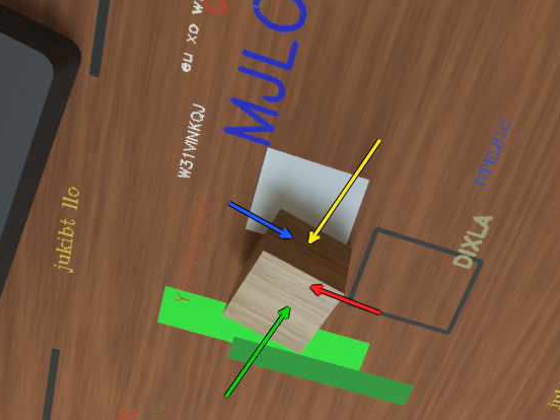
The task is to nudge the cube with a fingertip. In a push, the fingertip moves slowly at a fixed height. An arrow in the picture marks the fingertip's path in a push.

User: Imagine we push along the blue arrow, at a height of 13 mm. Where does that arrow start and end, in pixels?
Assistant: From (229, 203) to (289, 236)

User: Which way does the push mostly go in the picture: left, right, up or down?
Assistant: right

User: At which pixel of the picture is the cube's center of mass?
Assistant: (290, 279)

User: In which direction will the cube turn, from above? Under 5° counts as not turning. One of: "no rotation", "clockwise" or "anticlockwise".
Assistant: clockwise
